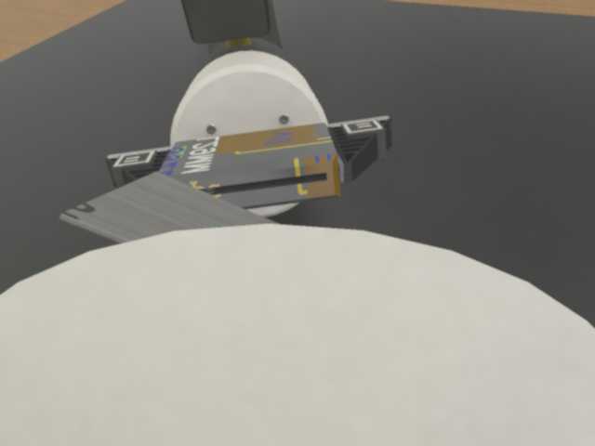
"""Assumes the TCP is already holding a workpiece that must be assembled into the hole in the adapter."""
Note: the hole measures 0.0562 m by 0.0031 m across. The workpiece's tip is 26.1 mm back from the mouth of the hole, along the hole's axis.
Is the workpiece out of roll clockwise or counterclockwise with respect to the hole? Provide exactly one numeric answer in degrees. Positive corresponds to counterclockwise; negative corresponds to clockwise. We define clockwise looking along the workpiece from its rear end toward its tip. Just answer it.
-33
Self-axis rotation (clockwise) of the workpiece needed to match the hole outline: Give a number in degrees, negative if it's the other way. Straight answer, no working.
-33
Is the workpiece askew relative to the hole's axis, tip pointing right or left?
left
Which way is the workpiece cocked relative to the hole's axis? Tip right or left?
left
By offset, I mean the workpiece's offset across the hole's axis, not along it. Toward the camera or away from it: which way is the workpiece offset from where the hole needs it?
Toward
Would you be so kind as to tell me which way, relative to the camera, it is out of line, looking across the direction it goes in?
Toward the camera
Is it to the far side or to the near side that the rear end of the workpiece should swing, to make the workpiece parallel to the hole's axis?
far side
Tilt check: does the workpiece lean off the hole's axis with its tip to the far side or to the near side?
far side
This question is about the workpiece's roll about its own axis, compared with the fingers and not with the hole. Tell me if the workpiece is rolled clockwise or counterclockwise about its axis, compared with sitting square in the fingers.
clockwise
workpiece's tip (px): [236, 207]
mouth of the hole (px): [251, 186]
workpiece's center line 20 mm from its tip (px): [237, 217]
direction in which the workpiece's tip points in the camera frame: [-0.12, -0.16, 0.98]
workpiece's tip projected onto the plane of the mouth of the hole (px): [241, 177]
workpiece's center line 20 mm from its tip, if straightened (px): [232, 236]
